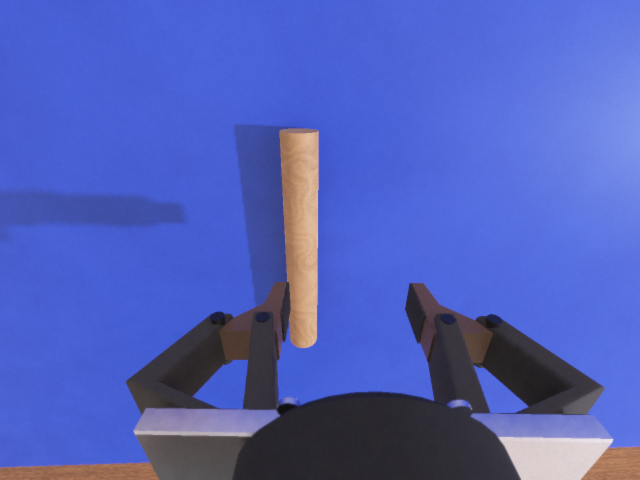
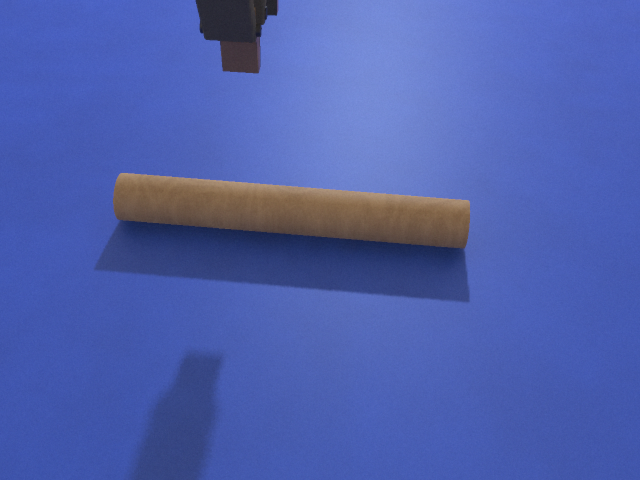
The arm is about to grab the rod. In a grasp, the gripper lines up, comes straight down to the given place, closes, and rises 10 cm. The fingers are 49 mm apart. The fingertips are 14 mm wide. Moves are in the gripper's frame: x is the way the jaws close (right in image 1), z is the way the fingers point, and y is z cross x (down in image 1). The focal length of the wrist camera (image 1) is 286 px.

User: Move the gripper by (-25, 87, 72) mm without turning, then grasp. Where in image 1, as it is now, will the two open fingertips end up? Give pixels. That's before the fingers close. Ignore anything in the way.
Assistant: (273, 324) and (335, 325)

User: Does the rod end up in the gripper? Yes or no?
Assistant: Yes
